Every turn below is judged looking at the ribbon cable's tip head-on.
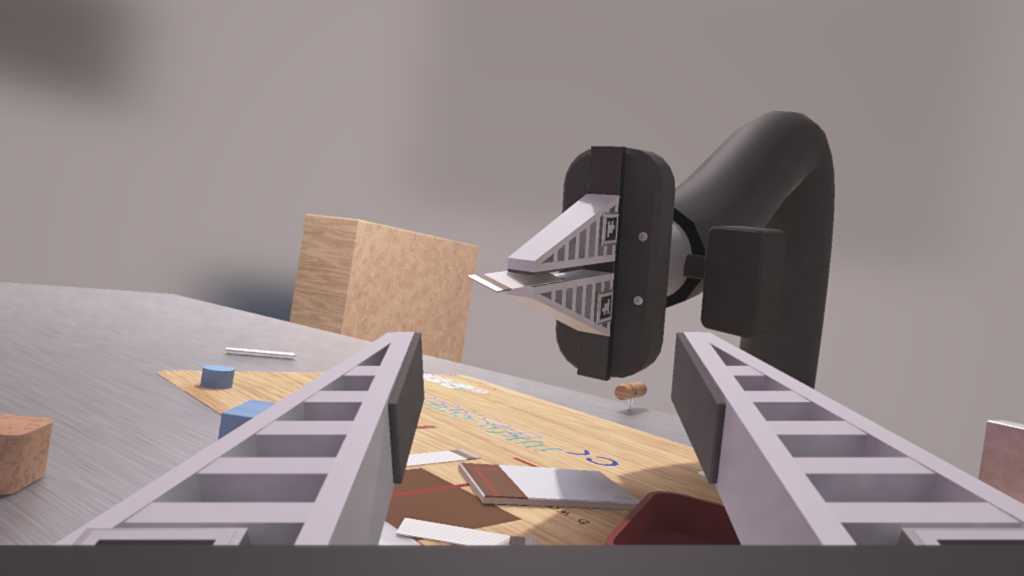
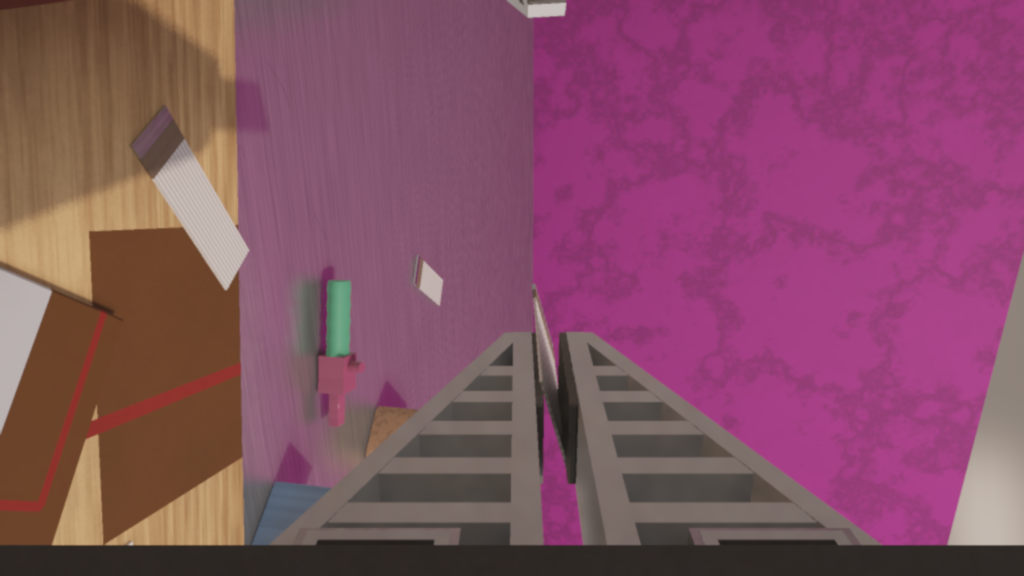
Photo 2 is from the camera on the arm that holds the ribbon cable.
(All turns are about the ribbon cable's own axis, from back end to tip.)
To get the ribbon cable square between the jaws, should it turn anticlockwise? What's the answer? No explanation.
yes
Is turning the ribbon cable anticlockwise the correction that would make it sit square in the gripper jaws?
yes
